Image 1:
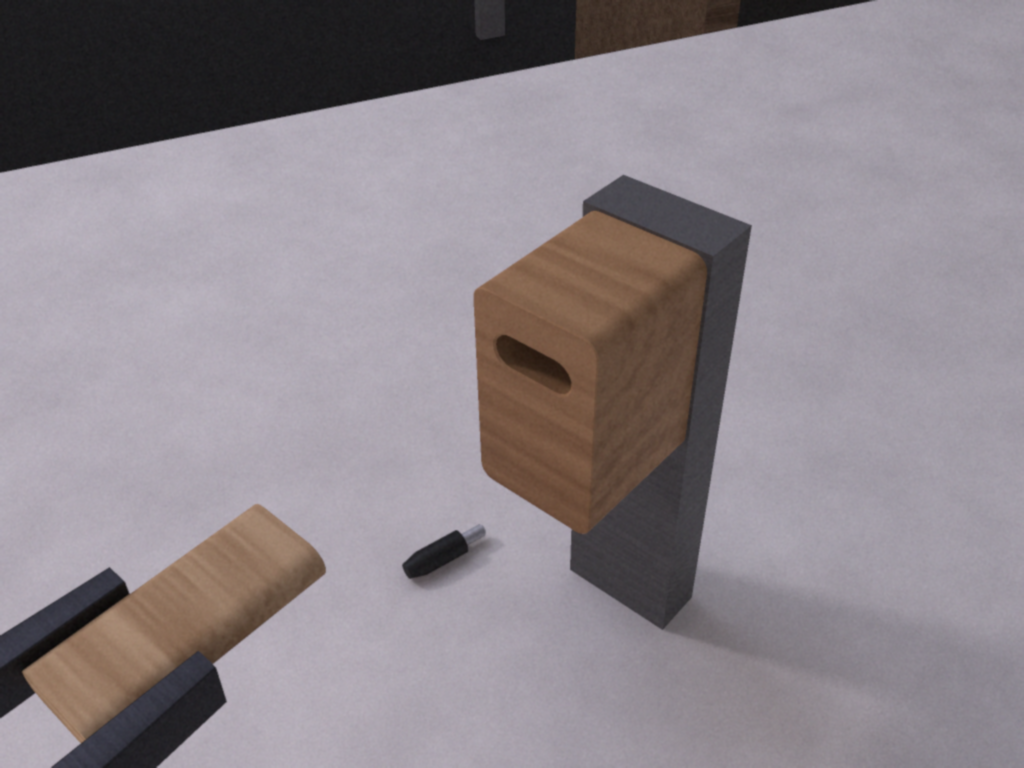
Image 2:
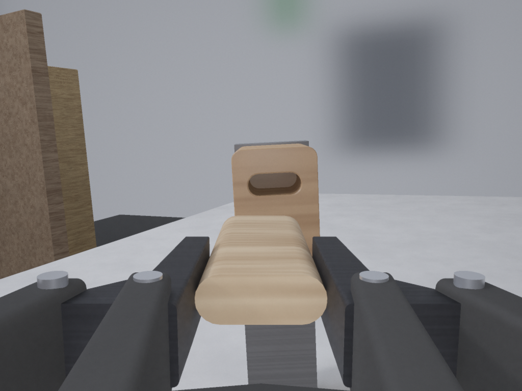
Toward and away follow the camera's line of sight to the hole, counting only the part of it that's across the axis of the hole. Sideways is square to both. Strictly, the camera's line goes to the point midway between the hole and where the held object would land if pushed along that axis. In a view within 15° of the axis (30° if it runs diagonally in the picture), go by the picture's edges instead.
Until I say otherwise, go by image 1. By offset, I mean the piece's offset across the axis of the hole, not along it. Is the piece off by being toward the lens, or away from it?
Away from the lens, 8.7 mm.
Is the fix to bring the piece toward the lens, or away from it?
Toward the lens, 8.7 mm.
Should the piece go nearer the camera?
Yes
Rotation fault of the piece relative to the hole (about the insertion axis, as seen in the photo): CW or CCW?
CW
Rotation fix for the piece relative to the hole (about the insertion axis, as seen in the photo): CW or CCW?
CCW
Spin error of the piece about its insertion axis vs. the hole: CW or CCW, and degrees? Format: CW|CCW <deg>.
CW 3
